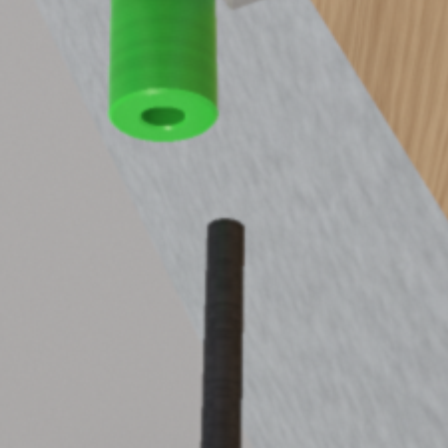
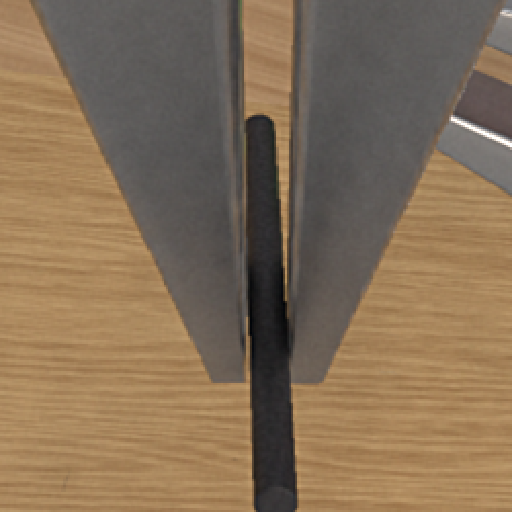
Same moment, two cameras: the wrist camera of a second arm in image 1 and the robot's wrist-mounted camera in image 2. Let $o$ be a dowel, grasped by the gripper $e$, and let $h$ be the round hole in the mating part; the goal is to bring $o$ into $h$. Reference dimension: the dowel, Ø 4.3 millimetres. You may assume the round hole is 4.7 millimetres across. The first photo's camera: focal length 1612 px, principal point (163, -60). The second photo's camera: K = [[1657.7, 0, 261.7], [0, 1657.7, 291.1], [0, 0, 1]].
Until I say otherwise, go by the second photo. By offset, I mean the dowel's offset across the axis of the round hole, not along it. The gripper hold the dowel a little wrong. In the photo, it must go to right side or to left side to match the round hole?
Right side

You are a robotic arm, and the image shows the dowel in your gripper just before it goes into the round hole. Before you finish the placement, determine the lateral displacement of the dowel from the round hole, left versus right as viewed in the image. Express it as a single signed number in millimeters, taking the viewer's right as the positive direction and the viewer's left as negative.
-18.3 mm

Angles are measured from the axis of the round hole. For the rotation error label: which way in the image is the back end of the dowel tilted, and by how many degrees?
Right, 1.7°

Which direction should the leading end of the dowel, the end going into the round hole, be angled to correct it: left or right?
right

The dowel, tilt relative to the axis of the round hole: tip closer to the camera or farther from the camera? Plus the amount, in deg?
1.9 degrees farther

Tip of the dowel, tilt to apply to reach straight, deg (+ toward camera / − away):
1.9°
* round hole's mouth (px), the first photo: (163, 118)
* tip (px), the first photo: (225, 225)
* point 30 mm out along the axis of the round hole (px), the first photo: (163, 402)
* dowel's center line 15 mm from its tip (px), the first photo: (223, 355)
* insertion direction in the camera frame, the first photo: [0.00, -0.83, 0.56]
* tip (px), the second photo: (259, 127)
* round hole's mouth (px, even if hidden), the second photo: (400, 108)
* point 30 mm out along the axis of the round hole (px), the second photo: (416, 246)
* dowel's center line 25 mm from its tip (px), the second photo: (263, 237)
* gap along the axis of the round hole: 4.5 mm
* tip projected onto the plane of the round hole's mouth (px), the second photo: (259, 108)
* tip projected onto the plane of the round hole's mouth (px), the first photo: (225, 188)

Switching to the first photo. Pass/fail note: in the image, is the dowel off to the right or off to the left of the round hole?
Off to the right

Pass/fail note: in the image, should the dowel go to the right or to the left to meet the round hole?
To the left
